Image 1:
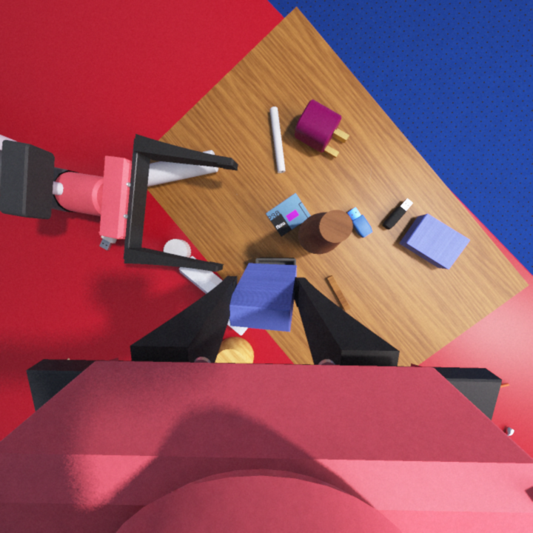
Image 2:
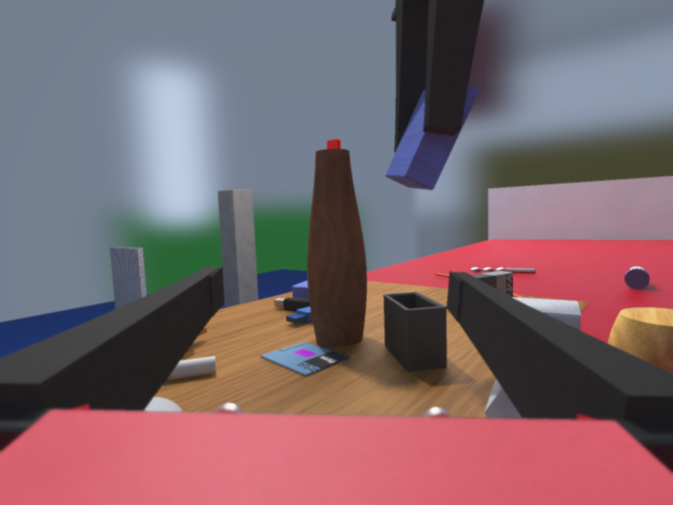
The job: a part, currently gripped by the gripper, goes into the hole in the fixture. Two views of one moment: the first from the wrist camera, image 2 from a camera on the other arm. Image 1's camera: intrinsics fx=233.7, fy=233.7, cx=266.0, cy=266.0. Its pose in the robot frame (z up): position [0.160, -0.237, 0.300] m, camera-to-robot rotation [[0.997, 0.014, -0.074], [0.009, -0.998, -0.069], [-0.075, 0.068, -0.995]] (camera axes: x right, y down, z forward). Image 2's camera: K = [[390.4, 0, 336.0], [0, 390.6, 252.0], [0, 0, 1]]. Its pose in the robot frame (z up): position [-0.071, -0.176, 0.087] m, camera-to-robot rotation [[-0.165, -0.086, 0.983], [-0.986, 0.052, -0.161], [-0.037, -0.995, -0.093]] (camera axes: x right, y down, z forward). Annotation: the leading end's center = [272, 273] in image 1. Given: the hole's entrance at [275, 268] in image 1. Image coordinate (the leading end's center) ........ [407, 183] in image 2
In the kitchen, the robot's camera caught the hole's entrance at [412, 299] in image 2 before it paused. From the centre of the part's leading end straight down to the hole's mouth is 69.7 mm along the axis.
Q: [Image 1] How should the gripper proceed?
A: Swing the part's tail end 6.6° to the right and 25.0° toward the top of the picture, pivoting on its leading end. Move the part 0.2 cm toward the bottom of the picture. Then slide it straight in.
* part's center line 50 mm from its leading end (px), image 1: [260, 311]
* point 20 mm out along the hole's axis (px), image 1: [275, 270]
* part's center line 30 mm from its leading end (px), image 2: [429, 134]
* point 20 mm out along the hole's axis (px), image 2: [411, 267]
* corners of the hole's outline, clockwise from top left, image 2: [388, 294], [414, 292], [440, 306], [409, 308]
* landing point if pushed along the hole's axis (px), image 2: [409, 300]
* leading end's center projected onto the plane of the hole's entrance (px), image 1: [275, 267]
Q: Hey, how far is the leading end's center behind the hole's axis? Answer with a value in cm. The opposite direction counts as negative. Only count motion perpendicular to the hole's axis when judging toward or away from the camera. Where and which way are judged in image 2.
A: -0.1
